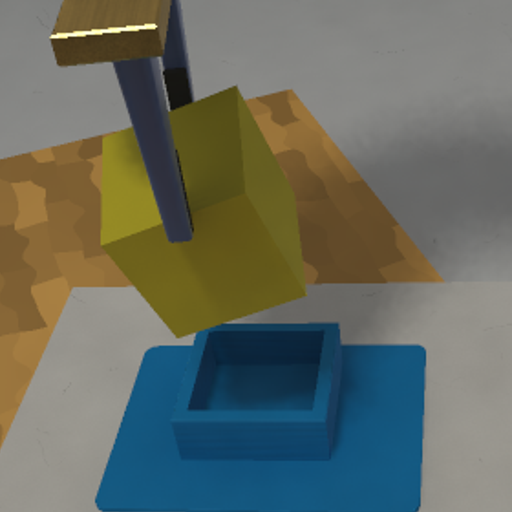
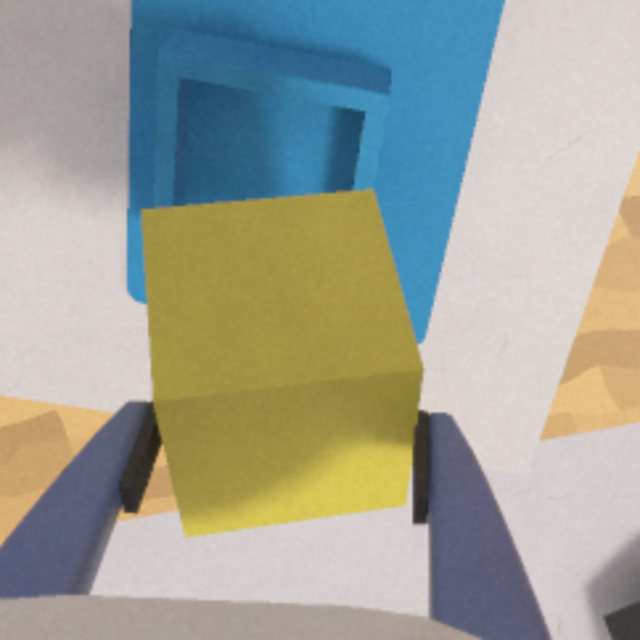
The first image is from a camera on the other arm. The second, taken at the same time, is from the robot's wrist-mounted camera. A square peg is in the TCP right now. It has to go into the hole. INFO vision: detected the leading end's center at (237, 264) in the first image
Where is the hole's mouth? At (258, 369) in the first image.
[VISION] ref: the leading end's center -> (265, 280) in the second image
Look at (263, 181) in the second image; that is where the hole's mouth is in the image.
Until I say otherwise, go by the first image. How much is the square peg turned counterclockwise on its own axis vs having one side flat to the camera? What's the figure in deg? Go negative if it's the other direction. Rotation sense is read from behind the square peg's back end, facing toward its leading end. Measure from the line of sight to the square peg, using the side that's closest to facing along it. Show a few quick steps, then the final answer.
Across its leading end, its midline runs from (175, 286) to (300, 242)
Square to the camera, that would run from (180, 303) to (293, 226)
So it's rolled about 21° clockwise
So: -21

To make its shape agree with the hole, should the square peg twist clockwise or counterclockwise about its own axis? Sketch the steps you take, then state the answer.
Across its leading end, its midline runs from (175, 286) to (300, 242)
Matched to the hole, that would run from (176, 278) to (300, 250)
So it's rolled about 8° counterclockwise
So: clockwise

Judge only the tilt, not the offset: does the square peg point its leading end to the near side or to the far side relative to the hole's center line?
far side

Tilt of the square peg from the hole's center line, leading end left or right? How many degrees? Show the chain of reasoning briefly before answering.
Leading end at (237, 264)
30 mm back along its center line: (191, 196)
If it were straight, that would be at (221, 174)
The difference has a component of 32.6 px left
At about 3.58 px/mm, that's 32.6 / 3.58 = 9.1 mm
Its back end leans asin(9.1 / 30) = 18° that way, so its leading end points right
So: right, 18°

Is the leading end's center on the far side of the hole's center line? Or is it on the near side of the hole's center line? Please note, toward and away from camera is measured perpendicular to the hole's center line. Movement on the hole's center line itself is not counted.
near side

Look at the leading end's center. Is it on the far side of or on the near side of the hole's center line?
near side

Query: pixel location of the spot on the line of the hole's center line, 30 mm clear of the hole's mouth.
(245, 296)

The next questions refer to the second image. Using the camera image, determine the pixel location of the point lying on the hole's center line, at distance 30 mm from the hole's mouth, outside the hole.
(244, 239)

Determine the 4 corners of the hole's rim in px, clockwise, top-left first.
(178, 77), (365, 111), (339, 273), (170, 245)

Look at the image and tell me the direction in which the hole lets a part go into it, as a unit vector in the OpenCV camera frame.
[0.02, -0.59, 0.81]

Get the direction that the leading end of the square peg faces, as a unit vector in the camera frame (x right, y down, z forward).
[-0.20, -0.78, 0.59]

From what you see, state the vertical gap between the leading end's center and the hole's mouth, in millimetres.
46.5 mm

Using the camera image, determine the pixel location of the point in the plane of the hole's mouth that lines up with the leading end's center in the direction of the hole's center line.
(291, 183)

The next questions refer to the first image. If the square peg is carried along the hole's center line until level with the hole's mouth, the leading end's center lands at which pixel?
(257, 381)
